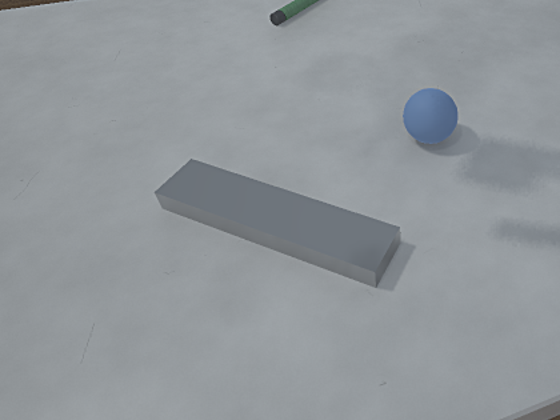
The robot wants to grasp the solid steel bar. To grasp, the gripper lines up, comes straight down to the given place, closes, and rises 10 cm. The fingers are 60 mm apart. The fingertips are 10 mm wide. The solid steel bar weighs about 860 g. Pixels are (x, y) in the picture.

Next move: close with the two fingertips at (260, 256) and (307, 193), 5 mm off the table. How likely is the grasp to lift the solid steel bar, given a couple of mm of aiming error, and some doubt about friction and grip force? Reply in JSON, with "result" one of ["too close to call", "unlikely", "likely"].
{"result": "likely"}
